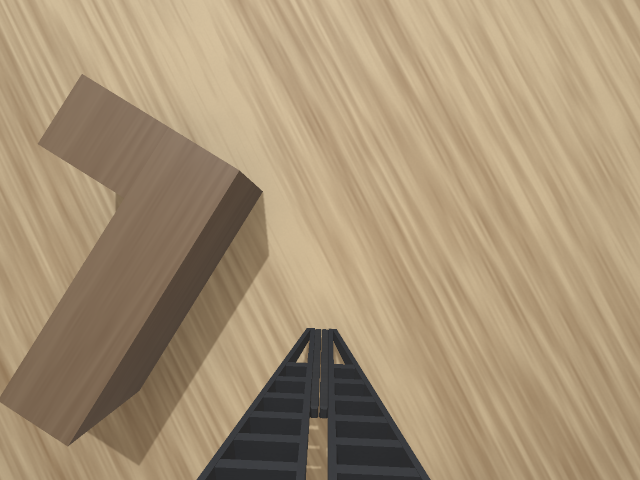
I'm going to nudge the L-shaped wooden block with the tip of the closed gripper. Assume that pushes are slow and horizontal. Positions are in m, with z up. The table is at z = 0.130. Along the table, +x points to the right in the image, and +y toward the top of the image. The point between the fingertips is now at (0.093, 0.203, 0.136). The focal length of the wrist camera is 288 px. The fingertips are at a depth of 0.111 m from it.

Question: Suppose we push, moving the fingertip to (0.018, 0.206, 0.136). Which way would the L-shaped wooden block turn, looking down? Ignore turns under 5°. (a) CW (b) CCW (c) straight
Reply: a
